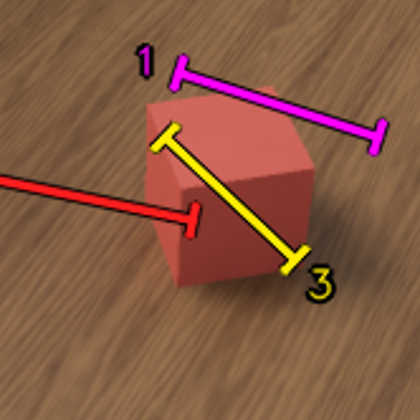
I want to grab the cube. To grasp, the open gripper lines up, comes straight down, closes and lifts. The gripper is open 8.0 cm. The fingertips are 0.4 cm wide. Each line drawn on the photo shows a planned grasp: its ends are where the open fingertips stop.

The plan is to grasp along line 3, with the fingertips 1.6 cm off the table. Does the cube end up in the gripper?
Yes
